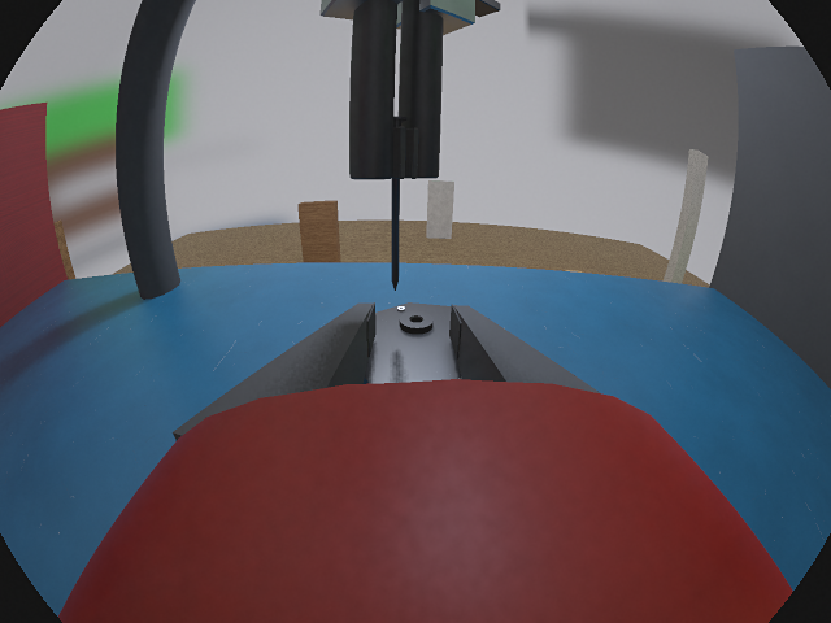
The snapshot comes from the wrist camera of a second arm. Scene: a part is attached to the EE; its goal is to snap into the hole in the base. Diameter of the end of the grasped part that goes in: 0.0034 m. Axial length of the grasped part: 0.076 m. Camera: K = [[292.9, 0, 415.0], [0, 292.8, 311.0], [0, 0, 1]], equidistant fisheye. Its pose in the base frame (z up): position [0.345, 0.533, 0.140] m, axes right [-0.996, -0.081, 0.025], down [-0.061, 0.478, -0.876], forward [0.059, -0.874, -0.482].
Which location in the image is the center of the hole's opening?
(416, 319)

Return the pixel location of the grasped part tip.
(395, 290)

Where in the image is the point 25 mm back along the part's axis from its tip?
(395, 237)

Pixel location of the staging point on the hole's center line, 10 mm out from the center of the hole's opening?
(417, 301)

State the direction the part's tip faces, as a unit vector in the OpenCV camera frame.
[-0.03, 0.88, 0.48]

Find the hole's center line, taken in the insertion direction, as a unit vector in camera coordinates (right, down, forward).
[-0.02, 0.88, 0.48]

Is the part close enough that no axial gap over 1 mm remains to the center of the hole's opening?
No

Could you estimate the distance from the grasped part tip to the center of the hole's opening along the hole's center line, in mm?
17 mm

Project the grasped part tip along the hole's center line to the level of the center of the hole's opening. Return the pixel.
(395, 323)

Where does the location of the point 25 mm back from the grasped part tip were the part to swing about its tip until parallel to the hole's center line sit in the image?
(395, 237)

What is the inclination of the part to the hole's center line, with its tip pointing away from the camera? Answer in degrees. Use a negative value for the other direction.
0

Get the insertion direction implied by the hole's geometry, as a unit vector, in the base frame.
[0.00, 0.00, -1.00]

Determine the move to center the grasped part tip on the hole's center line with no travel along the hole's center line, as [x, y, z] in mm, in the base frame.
[-9.9, -5.1, 0.0]

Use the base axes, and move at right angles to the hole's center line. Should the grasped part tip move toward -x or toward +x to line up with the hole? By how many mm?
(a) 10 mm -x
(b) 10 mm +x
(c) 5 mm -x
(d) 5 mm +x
a

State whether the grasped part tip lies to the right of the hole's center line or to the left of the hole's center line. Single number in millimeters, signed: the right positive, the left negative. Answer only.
-10

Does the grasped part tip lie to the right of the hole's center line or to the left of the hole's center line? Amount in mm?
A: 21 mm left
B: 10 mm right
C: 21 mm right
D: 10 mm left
D

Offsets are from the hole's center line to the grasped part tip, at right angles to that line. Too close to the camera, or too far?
Too close.

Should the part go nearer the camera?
No
